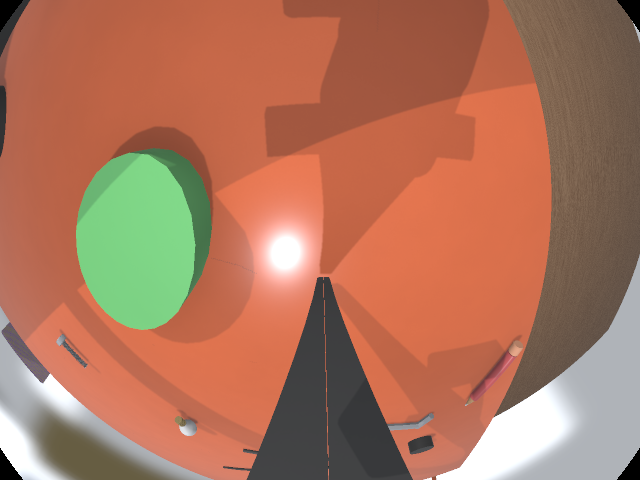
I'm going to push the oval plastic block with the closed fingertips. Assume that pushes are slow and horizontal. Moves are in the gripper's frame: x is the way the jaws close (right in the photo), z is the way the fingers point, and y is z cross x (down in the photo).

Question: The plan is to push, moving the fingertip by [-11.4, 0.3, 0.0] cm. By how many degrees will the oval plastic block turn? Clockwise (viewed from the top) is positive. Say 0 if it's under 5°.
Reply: 29

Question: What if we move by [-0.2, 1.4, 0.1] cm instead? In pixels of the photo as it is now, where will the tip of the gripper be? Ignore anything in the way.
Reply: [319, 301]
